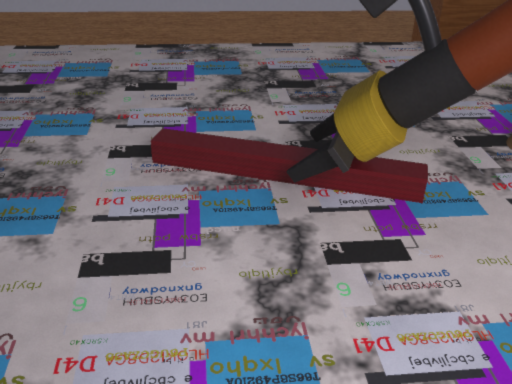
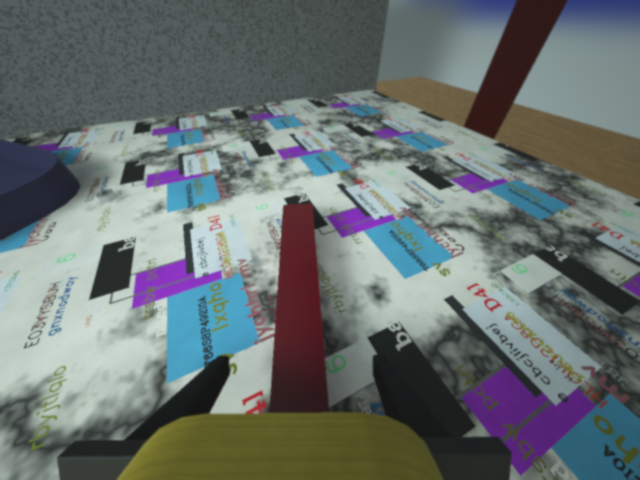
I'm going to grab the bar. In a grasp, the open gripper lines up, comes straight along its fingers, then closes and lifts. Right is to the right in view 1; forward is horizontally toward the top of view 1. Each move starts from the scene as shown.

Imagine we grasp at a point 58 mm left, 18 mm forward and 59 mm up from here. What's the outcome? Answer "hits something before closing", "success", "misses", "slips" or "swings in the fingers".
misses

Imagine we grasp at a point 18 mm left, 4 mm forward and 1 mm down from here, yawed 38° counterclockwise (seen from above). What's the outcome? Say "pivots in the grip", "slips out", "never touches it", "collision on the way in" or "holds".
slips out

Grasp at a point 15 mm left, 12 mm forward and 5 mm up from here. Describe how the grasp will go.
It slips out as the fingers close.

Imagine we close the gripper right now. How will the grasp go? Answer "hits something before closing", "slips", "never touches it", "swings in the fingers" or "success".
success

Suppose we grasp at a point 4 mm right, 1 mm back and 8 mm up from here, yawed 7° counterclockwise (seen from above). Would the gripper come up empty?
Yes.

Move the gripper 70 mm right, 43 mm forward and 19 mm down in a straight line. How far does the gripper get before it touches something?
About 34 mm

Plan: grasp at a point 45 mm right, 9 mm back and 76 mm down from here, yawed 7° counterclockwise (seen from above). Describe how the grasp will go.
A finger hits the table on the way in.
